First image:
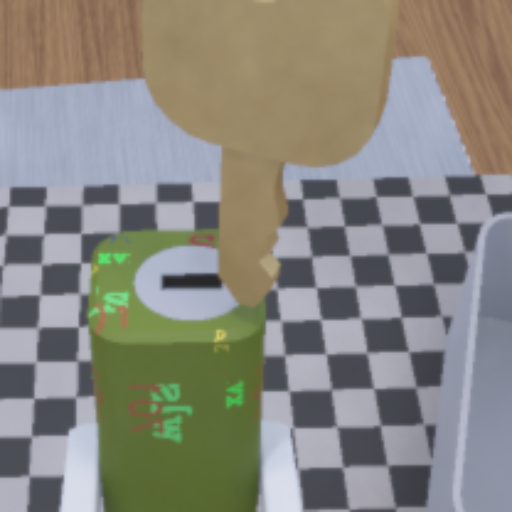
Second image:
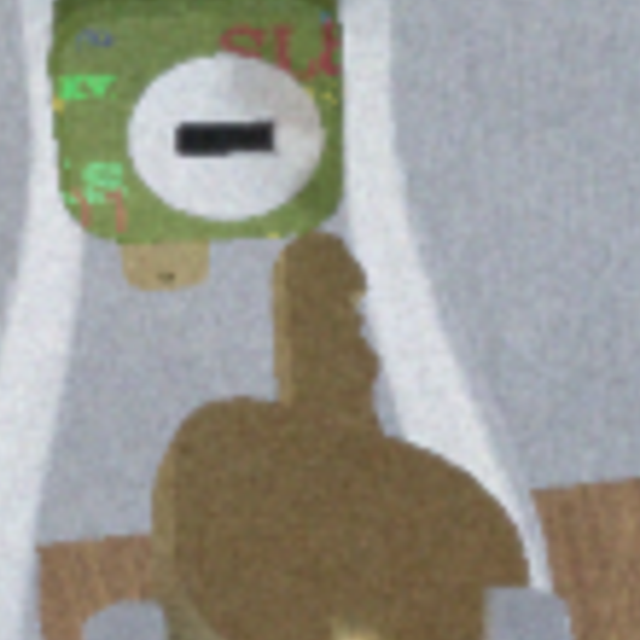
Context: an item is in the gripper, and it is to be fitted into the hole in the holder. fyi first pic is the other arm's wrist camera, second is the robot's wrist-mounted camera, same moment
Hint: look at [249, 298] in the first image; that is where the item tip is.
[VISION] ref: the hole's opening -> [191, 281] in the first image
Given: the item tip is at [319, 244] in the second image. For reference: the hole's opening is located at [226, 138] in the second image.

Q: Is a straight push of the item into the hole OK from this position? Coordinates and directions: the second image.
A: Not yet. Turn the item 25° anticlockwise, as seen from its tail end. Shift the item 0.0057 m to the left and 0.0062 m toward the viewer. Then guide it straight in.
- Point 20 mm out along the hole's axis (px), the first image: [190, 121]
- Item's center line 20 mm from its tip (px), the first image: [258, 133]
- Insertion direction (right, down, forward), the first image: [0.02, 0.81, 0.58]
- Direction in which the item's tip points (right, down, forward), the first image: [0.00, 0.79, 0.61]
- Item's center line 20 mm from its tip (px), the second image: [336, 457]
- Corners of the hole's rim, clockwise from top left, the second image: [173, 123], [276, 119], [277, 153], [176, 157]
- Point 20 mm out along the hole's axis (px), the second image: [226, 329]
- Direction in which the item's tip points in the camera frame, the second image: [-0.05, -0.53, 0.85]
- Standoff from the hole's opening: 0.0031 m
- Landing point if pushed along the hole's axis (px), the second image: [318, 217]
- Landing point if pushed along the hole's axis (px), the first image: [248, 321]
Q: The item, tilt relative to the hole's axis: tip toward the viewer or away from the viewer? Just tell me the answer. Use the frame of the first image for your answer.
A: Away
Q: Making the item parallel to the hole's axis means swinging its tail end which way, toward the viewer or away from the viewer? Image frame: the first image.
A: Away
